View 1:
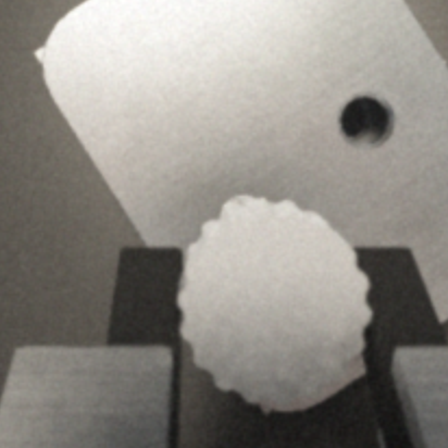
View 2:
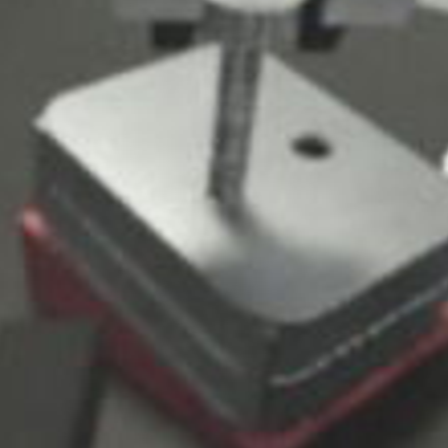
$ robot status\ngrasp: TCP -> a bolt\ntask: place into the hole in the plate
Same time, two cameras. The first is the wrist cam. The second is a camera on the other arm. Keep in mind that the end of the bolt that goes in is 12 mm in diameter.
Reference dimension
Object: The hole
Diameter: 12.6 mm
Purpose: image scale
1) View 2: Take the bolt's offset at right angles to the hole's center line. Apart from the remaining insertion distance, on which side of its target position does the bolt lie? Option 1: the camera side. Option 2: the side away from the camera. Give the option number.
1
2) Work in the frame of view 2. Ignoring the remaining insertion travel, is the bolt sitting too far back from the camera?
No.
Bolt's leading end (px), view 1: (243, 218)
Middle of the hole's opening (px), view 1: (366, 120)
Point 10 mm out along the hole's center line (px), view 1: (376, 122)
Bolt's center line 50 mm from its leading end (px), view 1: (262, 272)
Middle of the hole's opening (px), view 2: (311, 145)
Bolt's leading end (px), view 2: (223, 193)
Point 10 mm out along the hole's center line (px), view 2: (316, 119)
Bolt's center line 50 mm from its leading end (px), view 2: (242, 46)
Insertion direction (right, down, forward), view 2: [-0.13, 0.86, 0.50]
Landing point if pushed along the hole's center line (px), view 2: (223, 196)
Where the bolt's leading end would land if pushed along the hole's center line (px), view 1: (243, 217)
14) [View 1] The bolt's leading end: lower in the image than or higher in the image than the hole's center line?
Lower
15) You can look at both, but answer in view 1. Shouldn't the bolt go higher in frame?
Yes
